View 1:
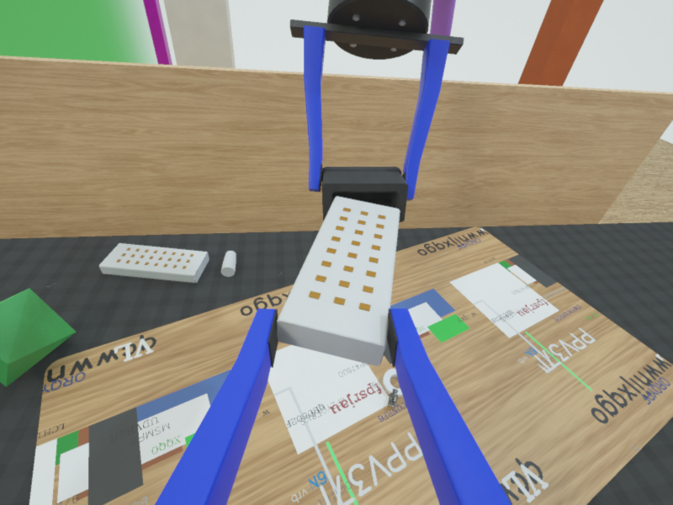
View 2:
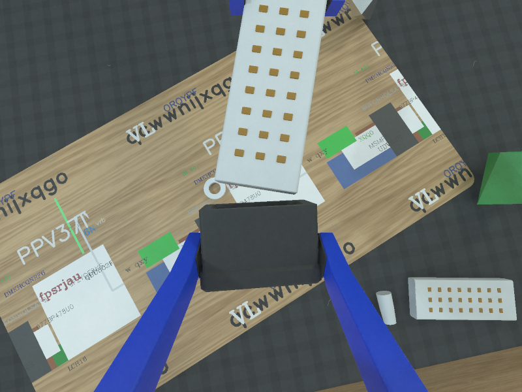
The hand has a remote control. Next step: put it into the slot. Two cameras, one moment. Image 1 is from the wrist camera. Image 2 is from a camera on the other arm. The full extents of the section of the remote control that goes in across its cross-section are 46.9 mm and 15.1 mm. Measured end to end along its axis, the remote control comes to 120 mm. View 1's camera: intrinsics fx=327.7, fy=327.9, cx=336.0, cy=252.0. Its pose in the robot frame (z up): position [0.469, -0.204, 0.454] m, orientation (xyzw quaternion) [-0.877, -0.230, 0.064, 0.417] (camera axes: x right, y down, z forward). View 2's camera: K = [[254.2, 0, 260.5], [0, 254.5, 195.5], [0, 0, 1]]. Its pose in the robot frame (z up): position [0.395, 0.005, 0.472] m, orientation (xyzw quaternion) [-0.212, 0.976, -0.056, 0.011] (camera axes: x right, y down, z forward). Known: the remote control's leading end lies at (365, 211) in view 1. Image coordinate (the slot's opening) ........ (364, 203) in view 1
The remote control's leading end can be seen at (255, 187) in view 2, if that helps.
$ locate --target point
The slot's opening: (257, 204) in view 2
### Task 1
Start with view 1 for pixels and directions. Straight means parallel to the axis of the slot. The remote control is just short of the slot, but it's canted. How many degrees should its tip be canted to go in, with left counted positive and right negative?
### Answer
+13°
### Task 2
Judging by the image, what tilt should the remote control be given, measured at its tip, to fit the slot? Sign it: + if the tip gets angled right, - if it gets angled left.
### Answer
-13°
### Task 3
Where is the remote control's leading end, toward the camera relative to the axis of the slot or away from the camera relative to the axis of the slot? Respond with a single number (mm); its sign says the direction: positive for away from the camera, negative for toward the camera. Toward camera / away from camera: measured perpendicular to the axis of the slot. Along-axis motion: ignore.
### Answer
2.5
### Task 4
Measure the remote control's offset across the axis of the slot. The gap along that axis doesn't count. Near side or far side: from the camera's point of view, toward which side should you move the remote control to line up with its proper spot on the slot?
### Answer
Near side
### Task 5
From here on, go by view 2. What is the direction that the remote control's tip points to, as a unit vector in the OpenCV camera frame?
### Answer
[-0.16, 0.99, -0.05]
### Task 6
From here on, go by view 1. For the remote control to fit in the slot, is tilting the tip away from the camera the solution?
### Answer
Yes
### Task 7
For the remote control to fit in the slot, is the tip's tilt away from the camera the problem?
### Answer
No
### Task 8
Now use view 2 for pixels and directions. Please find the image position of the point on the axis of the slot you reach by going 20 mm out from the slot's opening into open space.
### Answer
(255, 169)
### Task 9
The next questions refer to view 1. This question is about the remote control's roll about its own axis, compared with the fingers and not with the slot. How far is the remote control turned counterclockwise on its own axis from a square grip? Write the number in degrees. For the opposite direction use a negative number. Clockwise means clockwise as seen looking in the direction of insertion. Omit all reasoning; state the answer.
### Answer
-7
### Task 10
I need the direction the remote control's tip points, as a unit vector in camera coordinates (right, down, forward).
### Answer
[0.20, -0.57, 0.80]
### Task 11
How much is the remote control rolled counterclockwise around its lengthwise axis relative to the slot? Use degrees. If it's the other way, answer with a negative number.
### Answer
-7
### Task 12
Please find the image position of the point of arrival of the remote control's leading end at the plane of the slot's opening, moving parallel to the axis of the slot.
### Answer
(364, 206)
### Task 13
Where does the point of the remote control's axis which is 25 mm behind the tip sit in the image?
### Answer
(360, 229)
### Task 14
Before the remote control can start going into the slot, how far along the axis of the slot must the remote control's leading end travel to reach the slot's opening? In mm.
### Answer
9.5 mm
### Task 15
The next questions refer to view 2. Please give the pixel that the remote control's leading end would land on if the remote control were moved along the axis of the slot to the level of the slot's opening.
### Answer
(256, 204)
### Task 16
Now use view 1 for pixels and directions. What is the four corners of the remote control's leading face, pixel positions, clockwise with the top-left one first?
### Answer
(335, 196), (399, 209), (395, 226), (333, 213)
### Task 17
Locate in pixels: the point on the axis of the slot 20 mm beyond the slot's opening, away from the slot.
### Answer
(367, 213)
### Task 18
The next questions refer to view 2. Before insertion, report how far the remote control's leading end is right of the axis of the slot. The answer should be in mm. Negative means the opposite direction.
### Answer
-0.3
